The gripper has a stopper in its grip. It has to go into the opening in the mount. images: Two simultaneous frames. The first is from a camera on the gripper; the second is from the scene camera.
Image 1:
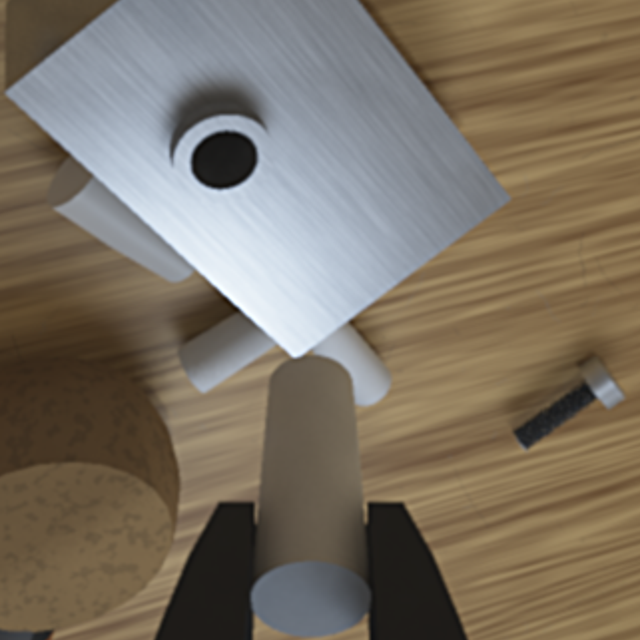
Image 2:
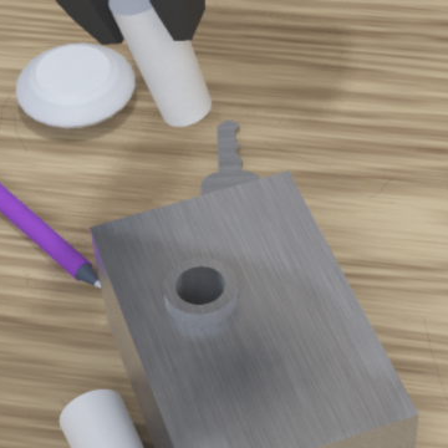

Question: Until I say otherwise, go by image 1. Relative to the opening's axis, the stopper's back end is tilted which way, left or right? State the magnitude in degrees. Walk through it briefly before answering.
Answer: Tip at (311, 386)
30 mm back along its center line: (311, 573)
If it were straight, that would be at (373, 561)
The difference has a component of 62.8 px left
At about 8.56 px/mm, that's 62.8 / 8.56 = 7.3 mm
Its back end leans asin(7.3 / 30) = 14° that way, so its tip points right
Answer: left, 14°

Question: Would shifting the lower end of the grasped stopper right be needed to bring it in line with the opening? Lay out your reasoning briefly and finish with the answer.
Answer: Tip at (311, 386), opening at (224, 160)
Gap along the axis ≈ 64.6 mm
Pushed straight in, it lands at (230, 157)
Its miss has a component of 6.2 px right
Scale that way ≈ 5.14 px/mm
Offset = 6.2 / 5.14 = 1.2 mm
Answer: no
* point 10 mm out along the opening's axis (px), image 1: (233, 187)
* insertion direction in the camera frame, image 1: [-0.24, -0.46, 0.85]
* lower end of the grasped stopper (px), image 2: (187, 108)
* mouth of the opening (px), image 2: (200, 285)
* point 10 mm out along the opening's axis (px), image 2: (197, 261)
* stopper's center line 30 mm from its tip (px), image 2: (144, 7)
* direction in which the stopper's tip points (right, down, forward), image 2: [0.28, 0.64, 0.72]
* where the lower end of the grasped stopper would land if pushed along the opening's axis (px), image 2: (204, 285)

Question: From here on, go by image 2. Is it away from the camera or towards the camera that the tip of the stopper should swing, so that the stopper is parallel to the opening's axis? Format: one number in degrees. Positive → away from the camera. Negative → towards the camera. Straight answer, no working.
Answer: 4

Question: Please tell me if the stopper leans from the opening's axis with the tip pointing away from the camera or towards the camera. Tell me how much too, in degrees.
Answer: towards, 4°
